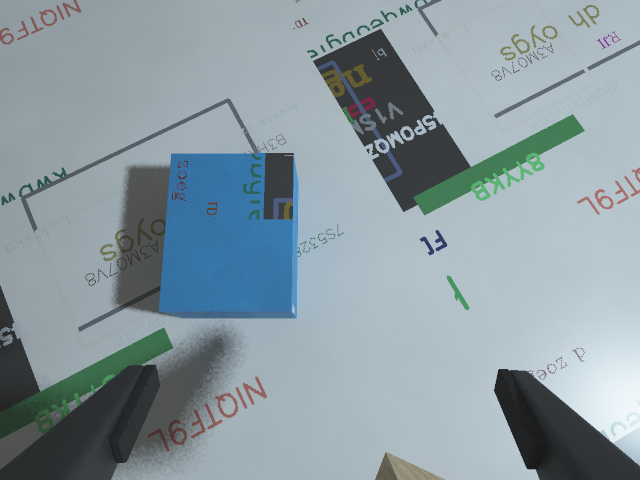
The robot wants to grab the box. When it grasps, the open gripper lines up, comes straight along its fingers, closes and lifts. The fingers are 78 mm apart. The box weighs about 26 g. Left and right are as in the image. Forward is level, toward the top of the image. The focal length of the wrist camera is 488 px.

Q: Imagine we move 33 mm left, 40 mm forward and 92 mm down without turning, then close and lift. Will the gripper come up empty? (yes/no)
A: no
